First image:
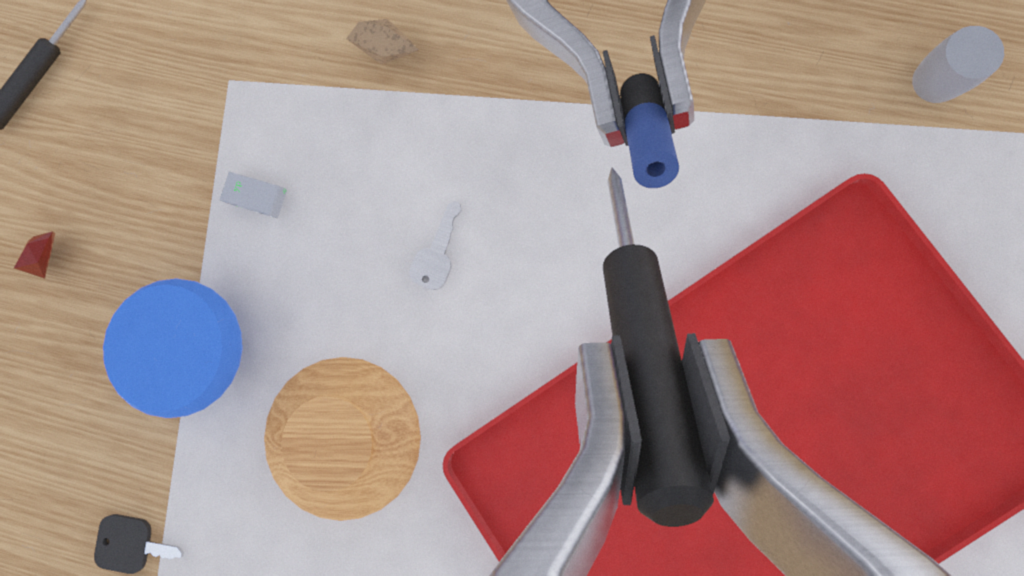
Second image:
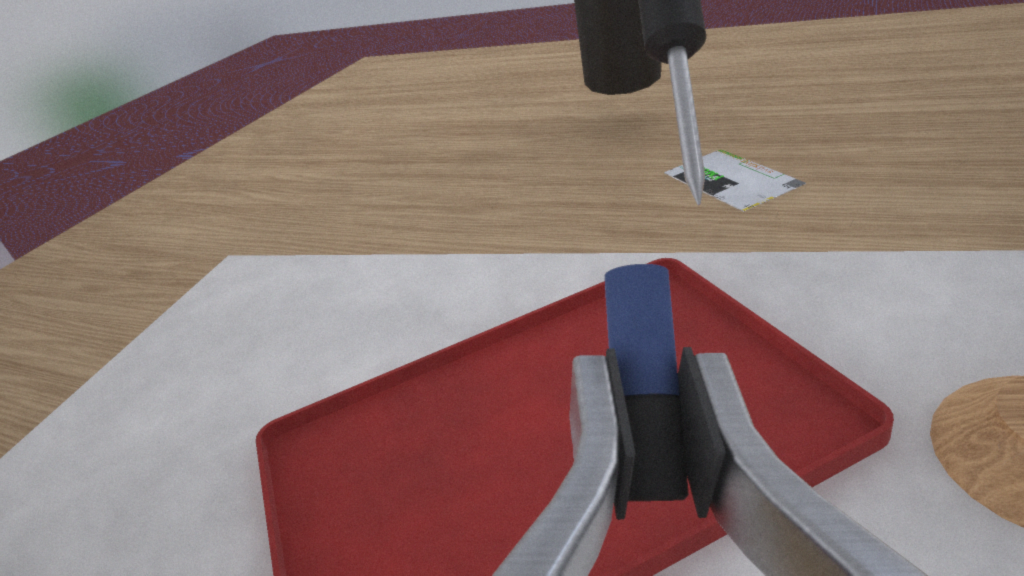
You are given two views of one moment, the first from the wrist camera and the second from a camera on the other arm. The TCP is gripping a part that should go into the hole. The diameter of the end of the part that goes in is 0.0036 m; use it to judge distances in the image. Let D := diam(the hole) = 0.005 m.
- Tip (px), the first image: x=612, y=168
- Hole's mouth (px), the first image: x=656, y=170
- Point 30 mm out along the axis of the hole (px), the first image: x=672, y=247
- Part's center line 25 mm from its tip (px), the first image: x=624, y=235
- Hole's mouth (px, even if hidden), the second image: x=636, y=274
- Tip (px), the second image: x=699, y=204
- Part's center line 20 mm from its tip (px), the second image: x=684, y=107
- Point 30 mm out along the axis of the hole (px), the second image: x=625, y=134
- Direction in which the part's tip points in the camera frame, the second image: [0.05, 0.95, -0.30]
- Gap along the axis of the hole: 9 mm
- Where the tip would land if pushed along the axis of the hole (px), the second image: x=704, y=253
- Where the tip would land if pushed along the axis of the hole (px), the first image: x=609, y=146
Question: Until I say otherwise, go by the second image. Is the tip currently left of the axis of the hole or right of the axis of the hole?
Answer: Right
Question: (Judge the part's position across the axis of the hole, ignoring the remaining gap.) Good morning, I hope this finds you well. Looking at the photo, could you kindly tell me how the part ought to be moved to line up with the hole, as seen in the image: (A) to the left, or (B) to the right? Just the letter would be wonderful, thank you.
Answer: A
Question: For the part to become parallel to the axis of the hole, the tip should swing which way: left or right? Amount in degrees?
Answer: 2° left
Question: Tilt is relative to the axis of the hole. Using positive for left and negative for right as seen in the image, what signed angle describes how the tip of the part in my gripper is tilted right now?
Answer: -2°
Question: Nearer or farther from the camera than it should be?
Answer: nearer
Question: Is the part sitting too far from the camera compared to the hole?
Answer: No
